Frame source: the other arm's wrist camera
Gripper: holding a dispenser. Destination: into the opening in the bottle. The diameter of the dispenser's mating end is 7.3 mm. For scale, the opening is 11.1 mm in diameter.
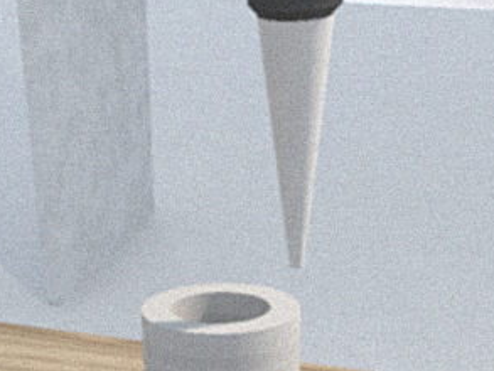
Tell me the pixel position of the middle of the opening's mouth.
(220, 307)
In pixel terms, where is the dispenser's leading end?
(296, 266)
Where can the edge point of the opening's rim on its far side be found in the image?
(222, 291)
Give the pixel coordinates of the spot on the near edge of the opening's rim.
(219, 323)
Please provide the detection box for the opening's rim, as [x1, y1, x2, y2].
[170, 291, 271, 323]
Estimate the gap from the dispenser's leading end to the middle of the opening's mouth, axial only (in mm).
5.4
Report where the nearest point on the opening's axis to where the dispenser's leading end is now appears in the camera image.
(220, 258)
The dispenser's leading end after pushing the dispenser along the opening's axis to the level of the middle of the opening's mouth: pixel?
(295, 315)
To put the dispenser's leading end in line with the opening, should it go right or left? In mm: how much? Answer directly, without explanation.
8.1 mm left
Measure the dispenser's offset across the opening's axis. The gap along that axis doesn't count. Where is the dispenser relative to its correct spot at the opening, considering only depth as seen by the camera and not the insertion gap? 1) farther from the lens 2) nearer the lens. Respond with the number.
2
